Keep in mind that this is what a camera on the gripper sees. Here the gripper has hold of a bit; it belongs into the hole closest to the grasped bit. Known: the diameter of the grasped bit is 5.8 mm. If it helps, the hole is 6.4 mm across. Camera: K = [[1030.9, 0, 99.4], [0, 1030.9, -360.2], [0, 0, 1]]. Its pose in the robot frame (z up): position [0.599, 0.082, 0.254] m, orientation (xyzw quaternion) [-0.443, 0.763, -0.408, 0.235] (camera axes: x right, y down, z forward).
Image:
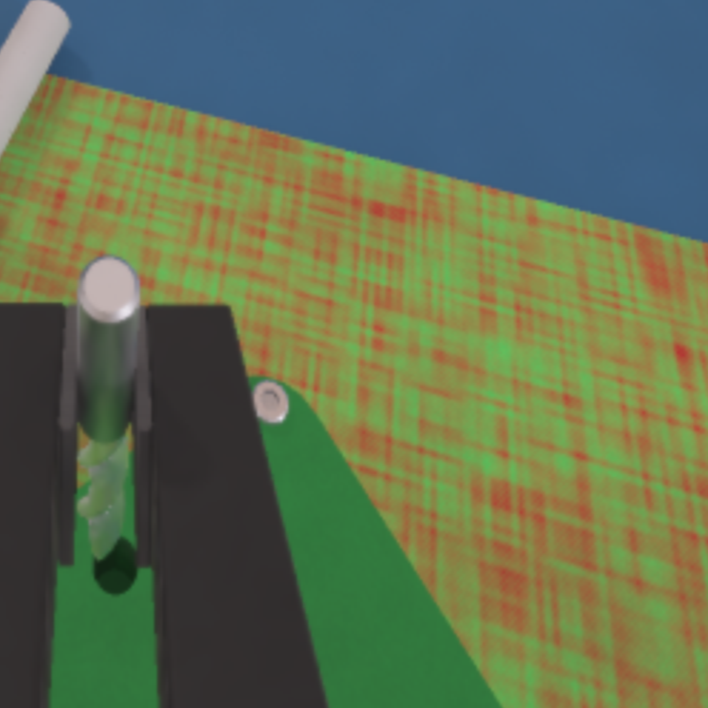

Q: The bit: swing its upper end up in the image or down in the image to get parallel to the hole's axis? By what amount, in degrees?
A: Down, 1°
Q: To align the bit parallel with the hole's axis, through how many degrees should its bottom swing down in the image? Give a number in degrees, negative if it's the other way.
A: -1
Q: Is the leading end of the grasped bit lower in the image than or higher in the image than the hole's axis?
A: Lower
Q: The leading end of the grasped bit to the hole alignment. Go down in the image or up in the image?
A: Up
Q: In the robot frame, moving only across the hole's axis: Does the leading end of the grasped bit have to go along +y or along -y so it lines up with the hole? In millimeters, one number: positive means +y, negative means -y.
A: -3.1
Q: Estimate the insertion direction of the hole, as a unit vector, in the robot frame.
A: [0.00, 0.00, -1.00]
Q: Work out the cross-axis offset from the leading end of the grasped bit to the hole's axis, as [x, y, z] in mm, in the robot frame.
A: [1.1, -3.1, 0.0]
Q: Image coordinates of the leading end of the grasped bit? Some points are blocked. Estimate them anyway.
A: [100, 530]
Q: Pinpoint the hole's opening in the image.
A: [115, 564]
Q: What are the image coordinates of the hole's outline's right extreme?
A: [138, 564]
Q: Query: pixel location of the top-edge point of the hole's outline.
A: [114, 534]
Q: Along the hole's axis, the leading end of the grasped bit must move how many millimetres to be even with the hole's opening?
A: Unclear from nearly end-on: roughly 11 to 32 mm. A look from the side would settle it.
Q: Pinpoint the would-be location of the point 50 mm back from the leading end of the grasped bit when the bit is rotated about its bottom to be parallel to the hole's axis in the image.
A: [101, 349]
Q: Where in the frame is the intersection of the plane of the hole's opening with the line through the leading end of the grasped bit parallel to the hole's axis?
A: [99, 588]
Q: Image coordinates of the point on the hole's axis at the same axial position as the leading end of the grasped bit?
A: [117, 505]
